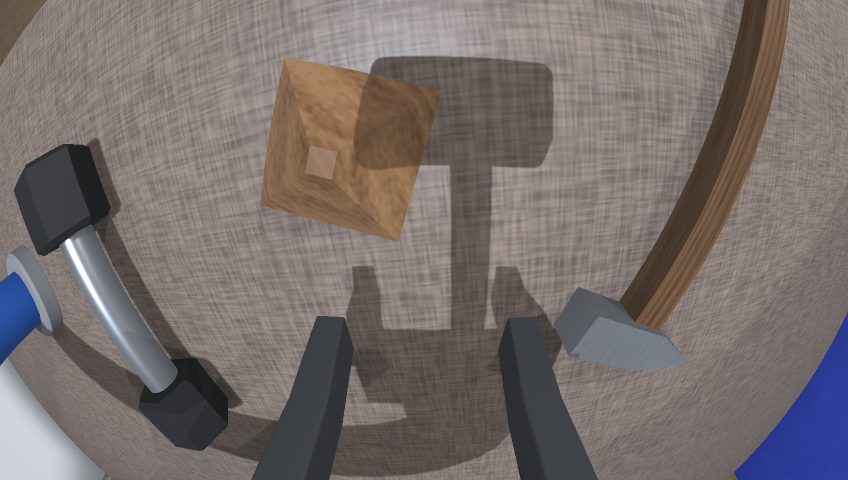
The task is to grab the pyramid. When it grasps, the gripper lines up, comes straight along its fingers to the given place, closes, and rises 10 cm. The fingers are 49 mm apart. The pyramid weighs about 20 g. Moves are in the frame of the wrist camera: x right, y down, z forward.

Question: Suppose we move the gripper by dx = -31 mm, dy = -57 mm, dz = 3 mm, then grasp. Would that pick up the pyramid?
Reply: No.
